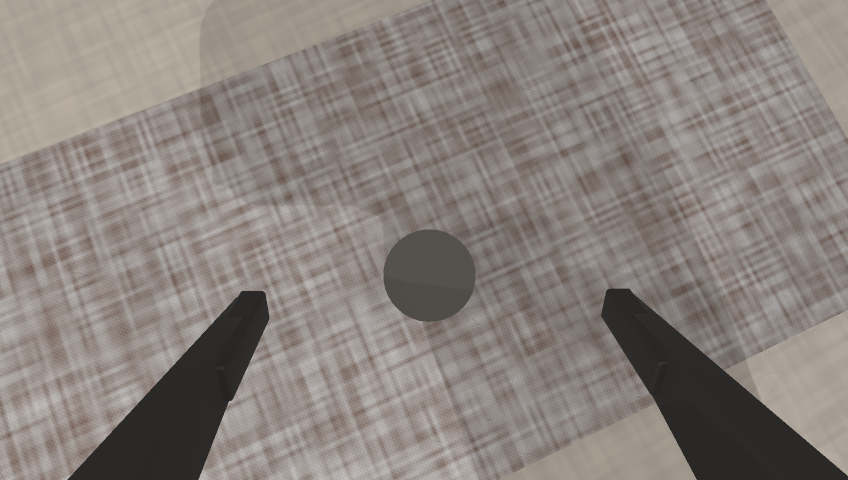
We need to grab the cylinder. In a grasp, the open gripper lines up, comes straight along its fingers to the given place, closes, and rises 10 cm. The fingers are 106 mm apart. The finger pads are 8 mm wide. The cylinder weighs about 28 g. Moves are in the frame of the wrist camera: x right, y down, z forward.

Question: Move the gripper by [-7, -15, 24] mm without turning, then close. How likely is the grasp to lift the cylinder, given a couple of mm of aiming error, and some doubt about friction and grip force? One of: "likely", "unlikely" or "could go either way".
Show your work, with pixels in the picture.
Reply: Open fingertips: [272, 254] and [560, 252]
Their height above the table: 34 mm
Way in: clear.
The fingers overlap it by 6 mm from their tips.
Width at the pads: 32 mm
Once gripped, the pads press on it about 5° from head-on.
Weight: about 28 g
Center of mass: [427, 278]
The pads can hold that.
Answer: likely

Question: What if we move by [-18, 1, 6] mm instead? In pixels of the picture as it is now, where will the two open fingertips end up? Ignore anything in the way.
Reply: [218, 305] and [540, 302]

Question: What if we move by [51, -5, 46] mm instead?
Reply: [429, 278] and [682, 276]
